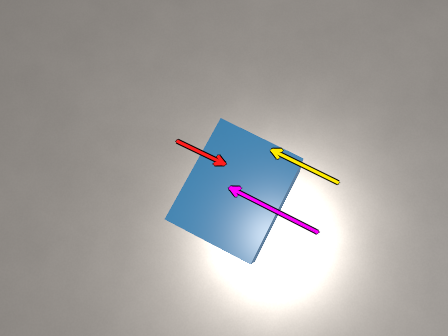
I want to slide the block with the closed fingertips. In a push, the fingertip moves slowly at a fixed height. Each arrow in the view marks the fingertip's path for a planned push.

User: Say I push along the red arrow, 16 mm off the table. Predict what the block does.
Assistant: It slides, and turns clockwise by about 15° (seen from above).
